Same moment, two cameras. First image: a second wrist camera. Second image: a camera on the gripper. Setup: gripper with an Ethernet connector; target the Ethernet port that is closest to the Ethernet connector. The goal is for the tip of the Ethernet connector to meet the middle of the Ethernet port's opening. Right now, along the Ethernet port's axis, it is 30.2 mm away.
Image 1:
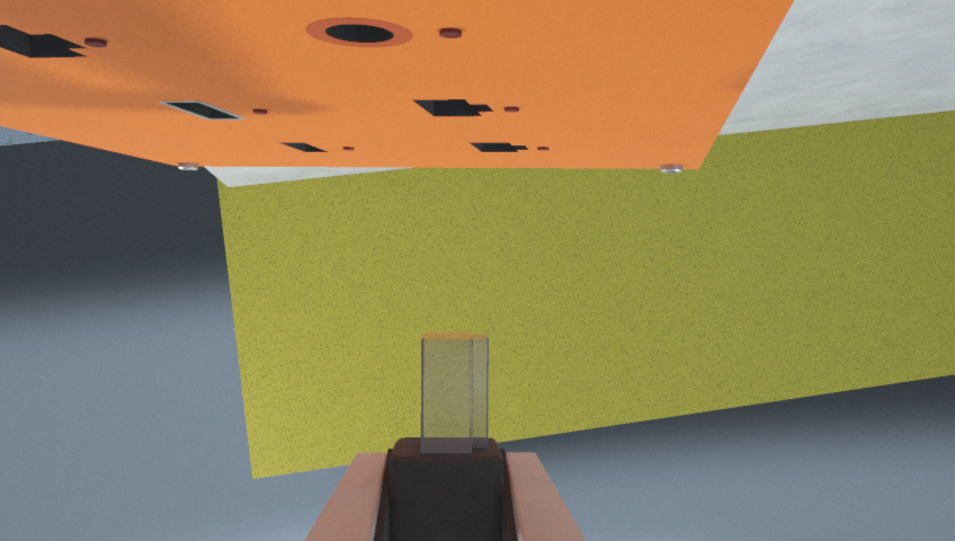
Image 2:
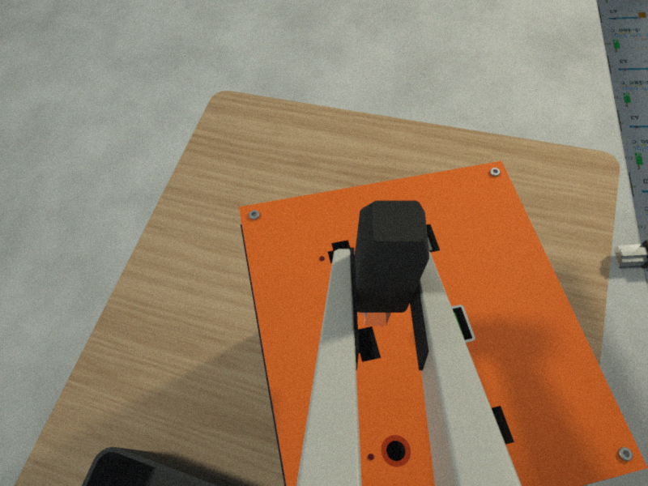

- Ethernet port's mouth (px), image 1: [448, 108]
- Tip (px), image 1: [447, 335]
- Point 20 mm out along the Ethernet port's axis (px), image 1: [444, 259]
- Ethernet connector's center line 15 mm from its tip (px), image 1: [446, 446]
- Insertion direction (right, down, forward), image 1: [0.03, -1.00, -0.01]
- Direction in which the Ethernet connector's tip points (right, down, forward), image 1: [0.01, -1.00, 0.01]
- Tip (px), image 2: [374, 307]
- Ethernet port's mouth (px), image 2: [367, 343]
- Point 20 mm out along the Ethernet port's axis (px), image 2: [373, 325]
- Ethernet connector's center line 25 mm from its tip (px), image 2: [383, 274]
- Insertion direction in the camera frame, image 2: [-0.02, 0.46, 0.89]
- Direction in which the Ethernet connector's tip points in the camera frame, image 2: [0.00, 0.44, 0.90]
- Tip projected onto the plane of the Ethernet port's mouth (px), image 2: [365, 337]
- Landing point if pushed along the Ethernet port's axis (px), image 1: [453, 111]
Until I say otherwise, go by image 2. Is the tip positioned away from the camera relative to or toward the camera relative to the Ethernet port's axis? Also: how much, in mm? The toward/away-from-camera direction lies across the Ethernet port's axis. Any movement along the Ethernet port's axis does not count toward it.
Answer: Away, 2 mm
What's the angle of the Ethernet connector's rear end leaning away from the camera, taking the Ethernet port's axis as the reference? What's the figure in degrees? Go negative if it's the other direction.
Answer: -1
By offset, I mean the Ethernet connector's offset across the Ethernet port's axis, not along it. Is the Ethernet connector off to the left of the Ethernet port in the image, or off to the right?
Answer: It's off to the left.
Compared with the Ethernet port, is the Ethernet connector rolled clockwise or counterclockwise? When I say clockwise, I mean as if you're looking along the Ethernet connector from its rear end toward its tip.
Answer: Clockwise
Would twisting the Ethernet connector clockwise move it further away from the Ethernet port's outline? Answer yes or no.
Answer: Yes
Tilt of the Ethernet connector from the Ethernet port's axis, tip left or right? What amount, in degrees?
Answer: Right, 1°
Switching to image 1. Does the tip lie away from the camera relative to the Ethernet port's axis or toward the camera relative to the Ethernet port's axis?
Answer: Away
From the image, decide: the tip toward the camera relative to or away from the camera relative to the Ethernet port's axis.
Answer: Away
